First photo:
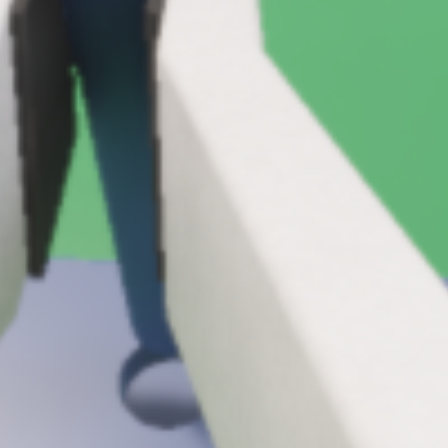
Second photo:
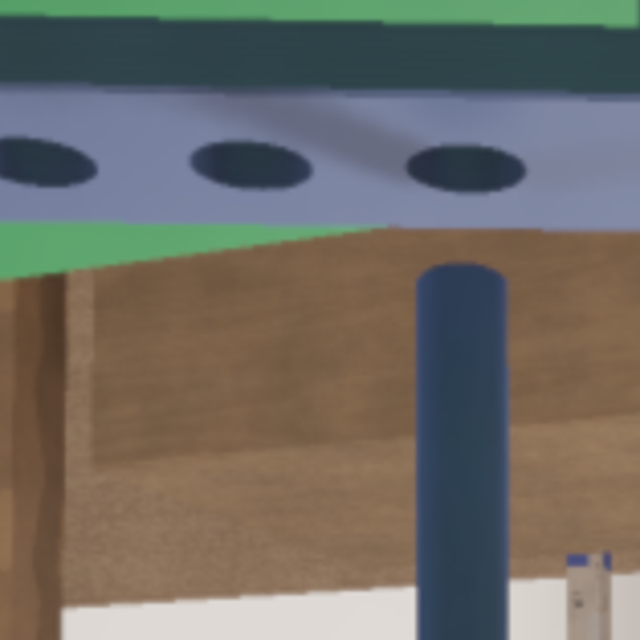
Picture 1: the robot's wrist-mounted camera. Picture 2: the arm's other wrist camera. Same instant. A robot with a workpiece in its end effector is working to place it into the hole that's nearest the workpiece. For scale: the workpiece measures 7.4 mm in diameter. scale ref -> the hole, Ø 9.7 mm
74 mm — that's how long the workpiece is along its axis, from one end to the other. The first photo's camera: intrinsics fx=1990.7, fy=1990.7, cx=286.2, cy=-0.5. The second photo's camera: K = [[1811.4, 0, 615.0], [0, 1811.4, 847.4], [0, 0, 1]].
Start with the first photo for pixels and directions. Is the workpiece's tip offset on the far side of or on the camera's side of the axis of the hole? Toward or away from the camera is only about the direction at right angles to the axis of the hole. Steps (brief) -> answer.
The first photo: tip at [171, 319], hole at [169, 381]
The second photo: tip at [462, 278], hole at [466, 169]
Let g be the gap along the axis, d the offset away from the first photo's camera, and s the offset to the right in the first photo
s ≈ 0.9 mm
In the first photo it looks 5.5 mm out along the axis: 0.45 g + 0.9 d = 5.5
In the second photo it looks 8.3 mm out along the axis: 0.92 g + 0.37 d + 0.1 s = 8.3
Solving: g = 8.1 mm, d = 2.1 mm
Answer: far side
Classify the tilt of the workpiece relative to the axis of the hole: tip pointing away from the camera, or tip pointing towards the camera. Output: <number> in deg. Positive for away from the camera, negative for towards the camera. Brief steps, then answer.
If it were straight, the workpiece would be seen about 28° from end-on
It's seen about 26° from end-on
Its rear end leans 28 - 26 = 2° towards the camera, so its tip points away from the camera
Answer: 2
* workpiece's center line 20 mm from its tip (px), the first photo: [152, 215]
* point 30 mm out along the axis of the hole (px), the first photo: [146, 218]
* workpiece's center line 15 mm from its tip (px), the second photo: [462, 460]
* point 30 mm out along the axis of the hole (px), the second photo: [464, 543]
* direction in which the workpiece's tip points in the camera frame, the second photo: [-0.01, -1.00, 0.08]
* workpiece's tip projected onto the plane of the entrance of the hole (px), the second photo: [462, 181]
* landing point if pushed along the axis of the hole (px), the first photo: [176, 359]
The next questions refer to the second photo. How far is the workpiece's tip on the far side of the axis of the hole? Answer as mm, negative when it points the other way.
2.3
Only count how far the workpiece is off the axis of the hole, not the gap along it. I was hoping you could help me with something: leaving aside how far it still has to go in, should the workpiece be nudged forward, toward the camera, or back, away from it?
forward
